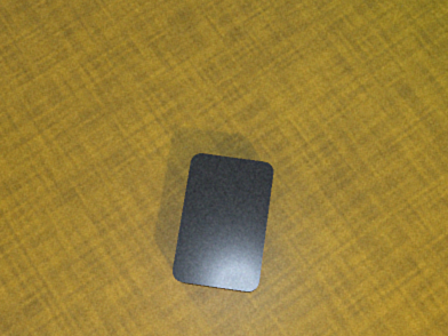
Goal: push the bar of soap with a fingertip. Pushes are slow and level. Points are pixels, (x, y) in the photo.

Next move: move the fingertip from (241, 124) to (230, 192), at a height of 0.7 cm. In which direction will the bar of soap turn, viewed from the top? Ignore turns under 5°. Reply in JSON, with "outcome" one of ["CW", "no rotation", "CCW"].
{"outcome": "no rotation"}
